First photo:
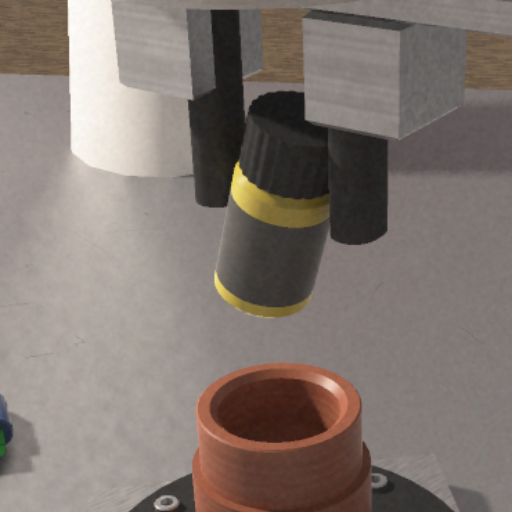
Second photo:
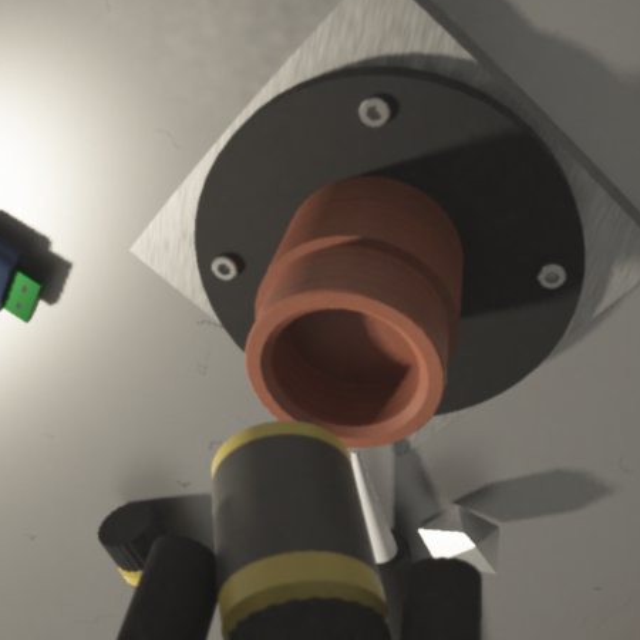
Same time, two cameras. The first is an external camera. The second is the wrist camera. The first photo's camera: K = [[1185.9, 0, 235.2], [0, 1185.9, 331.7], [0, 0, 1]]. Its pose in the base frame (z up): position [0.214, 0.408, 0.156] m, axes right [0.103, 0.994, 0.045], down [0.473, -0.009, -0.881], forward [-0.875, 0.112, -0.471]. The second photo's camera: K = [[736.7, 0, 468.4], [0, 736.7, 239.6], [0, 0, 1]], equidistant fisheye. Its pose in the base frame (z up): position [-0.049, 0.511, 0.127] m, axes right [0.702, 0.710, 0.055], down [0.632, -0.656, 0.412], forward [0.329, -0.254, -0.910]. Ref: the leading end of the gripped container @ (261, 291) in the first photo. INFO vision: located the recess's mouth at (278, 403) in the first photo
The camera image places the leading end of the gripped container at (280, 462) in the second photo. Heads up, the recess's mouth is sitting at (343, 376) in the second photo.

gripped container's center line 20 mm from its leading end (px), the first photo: (278, 216)
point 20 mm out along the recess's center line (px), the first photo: (274, 324)
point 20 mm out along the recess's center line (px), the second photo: (324, 455)
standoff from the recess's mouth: 25.0 mm
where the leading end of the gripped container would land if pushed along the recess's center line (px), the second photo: (311, 362)
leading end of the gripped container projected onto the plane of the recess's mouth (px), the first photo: (266, 390)
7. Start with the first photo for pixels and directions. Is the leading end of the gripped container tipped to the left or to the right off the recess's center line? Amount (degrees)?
12° left
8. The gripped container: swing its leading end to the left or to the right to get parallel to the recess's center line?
right
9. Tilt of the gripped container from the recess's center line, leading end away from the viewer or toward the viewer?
away
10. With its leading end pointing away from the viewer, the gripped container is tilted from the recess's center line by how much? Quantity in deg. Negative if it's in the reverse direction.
+12
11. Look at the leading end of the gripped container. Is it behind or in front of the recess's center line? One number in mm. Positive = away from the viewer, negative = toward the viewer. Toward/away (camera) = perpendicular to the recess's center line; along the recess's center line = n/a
+5.8
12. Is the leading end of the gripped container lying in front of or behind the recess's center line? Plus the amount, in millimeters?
5.8 mm behind
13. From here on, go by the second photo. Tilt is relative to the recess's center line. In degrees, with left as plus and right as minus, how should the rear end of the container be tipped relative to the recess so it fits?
+17°
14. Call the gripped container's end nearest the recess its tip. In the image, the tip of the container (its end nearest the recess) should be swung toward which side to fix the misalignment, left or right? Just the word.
right
